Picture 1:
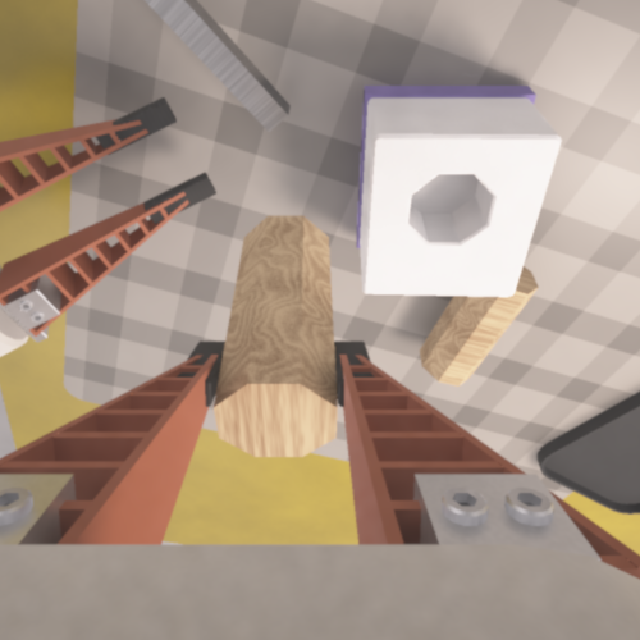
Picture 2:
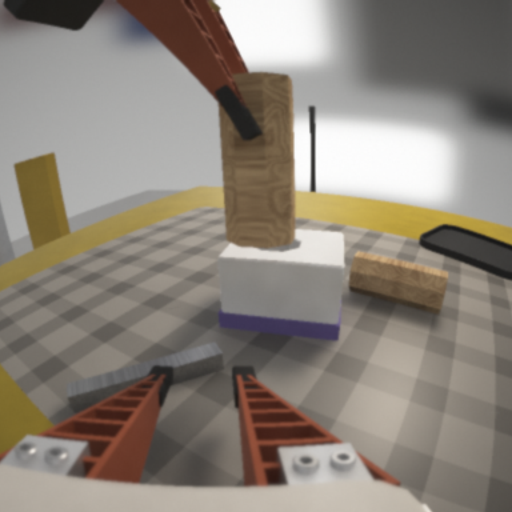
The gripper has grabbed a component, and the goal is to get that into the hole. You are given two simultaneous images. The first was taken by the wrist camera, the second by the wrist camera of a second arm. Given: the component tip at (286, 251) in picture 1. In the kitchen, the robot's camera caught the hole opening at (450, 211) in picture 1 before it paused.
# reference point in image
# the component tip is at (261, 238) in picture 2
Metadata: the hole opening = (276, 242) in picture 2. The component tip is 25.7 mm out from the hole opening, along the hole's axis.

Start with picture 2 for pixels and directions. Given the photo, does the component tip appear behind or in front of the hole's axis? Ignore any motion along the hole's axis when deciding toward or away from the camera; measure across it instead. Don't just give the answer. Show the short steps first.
Picture 2: leading end at (261, 238), hole at (276, 242)
Picture 1: leading end at (286, 251), hole at (450, 211)
Let g be the gap along the axis, d the offset away from picture 2's camera, and s the offset to the right in picture 2
s ≈ -9.0 mm
In picture 2 it looks 2.2 mm out along the axis: 0.95 g + 0.32 d + 0.01 s = 2.2
In picture 1 it looks -64.4 mm across the axis (right is positive): 0.98 d - 0.21 s = -64.4
Solving: g = 25.2 mm, d = -67.6 mm
=> In front

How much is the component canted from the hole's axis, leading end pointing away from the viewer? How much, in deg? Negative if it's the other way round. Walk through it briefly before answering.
If it were straight, the component would be seen about 72° from end-on
It's seen about 75° from end-on
Its back end leans 75 - 72 = 3° away from the viewer, so its leading end points toward the viewer
=> -3
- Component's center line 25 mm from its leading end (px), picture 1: (284, 291)
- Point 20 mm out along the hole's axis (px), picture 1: (458, 237)
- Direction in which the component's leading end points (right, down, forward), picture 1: [0.00, -0.62, 0.79]
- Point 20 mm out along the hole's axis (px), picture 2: (276, 216)
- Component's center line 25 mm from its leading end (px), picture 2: (260, 190)
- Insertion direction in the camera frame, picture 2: [0.07, 0.85, 0.52]
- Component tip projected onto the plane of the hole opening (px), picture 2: (262, 283)
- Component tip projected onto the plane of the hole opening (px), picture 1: (291, 217)
